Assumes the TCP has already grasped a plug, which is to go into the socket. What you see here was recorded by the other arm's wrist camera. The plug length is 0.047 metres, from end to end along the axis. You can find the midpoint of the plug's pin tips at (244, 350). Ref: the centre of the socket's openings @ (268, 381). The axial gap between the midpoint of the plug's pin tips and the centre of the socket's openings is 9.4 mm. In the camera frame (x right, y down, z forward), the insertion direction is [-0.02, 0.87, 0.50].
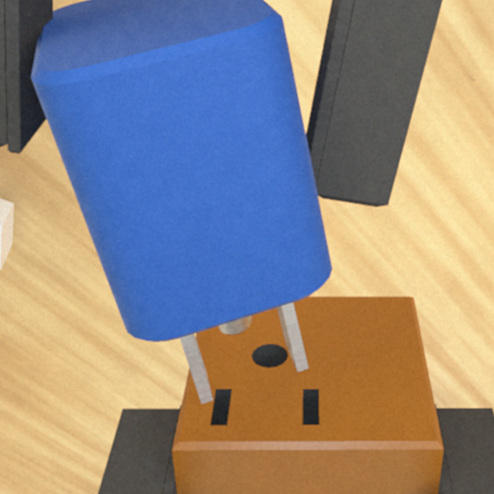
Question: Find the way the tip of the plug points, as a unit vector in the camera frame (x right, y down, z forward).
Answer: [0.16, 0.86, 0.49]

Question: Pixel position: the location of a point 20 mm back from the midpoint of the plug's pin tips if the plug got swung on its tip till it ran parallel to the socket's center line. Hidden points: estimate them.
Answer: (237, 224)

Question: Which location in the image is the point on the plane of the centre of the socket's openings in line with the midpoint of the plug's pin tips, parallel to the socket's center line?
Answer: (246, 401)

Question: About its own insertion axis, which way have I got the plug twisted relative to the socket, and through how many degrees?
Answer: Counterclockwise, through 16 degrees.

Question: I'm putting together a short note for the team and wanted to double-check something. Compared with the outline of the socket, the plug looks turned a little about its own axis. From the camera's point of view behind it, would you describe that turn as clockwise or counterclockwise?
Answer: Counterclockwise

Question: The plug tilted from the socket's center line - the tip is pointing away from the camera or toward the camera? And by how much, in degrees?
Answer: 1° toward

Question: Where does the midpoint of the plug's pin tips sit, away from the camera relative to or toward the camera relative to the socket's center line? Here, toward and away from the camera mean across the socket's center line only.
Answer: Toward

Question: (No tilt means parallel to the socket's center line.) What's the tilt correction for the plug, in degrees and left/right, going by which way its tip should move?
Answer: 10° left

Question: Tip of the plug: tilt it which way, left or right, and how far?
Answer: 10° to the left

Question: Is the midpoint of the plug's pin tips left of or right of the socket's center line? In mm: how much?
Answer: 3.2 mm left

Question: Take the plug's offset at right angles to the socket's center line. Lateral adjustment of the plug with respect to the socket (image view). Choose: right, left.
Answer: Right

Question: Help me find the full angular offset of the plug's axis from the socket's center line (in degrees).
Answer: 10
